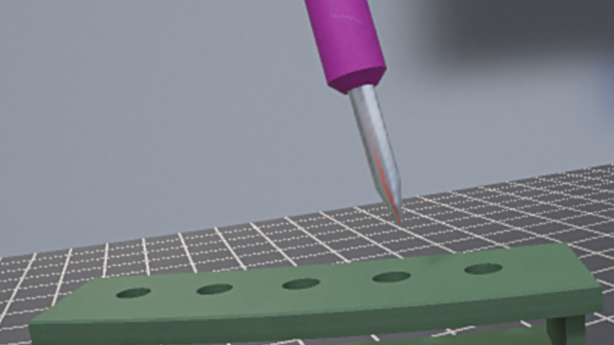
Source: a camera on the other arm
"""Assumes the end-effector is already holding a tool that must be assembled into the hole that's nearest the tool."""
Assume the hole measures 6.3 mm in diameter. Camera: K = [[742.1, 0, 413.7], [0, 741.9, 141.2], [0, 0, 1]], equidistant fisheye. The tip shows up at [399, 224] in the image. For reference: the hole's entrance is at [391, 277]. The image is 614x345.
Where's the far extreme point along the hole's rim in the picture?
[391, 271]
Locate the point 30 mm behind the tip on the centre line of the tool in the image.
[346, 40]
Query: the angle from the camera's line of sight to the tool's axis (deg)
89 degrees
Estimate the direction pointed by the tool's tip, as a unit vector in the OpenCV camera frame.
[0.28, 0.96, -0.09]
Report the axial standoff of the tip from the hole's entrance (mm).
9 mm
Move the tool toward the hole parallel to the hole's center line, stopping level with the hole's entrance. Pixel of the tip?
[405, 281]
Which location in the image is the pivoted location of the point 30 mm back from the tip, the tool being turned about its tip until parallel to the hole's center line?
[381, 28]
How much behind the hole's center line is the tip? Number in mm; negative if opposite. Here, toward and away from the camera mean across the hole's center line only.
-3
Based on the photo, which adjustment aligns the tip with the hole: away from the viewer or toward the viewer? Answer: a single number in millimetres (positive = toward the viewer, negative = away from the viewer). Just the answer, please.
-3
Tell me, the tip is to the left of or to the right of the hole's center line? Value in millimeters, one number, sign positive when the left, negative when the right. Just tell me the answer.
-2
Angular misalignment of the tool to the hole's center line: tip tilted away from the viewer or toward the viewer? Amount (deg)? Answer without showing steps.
toward, 11 degrees
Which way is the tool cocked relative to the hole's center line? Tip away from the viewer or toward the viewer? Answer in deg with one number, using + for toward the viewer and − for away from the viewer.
11
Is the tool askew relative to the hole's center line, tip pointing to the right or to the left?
right
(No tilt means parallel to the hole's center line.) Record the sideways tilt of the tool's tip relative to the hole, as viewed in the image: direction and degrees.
Right, 11°
